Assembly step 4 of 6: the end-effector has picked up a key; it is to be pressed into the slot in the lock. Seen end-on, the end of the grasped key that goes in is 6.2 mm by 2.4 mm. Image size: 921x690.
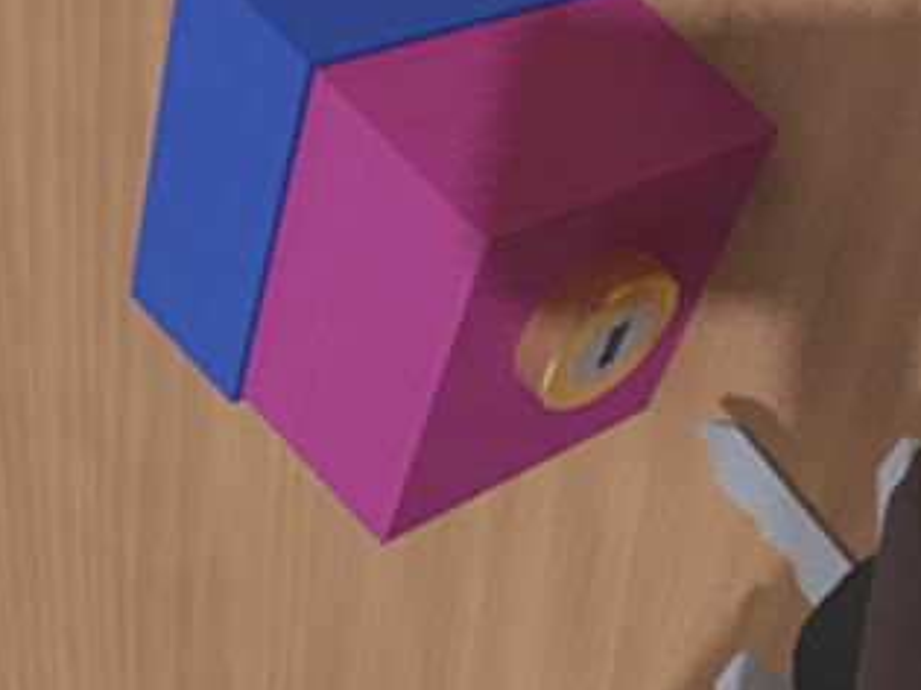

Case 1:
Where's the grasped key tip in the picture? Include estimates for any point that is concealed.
[708, 427]
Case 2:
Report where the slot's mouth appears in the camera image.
[613, 344]
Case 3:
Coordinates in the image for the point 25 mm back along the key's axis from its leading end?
[853, 604]
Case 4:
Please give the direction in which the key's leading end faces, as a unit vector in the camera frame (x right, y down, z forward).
[-0.61, -0.74, 0.26]
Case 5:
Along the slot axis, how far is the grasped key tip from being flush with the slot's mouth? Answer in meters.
0.0144 m
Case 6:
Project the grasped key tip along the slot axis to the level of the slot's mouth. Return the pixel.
[617, 336]
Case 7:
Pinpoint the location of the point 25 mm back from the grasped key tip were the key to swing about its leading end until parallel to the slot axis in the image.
[874, 591]
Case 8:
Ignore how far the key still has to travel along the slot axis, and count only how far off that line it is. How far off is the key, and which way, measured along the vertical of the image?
0.9 mm toward the top
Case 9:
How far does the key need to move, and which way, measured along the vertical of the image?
0.9 mm toward the bottom
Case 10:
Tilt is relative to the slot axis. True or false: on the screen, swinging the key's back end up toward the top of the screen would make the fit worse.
False
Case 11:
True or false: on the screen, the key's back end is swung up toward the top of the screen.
False
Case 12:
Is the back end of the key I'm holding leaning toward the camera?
Yes.
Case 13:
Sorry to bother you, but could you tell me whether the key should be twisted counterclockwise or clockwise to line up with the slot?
Counterclockwise
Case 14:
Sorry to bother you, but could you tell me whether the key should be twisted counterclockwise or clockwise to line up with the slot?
Counterclockwise
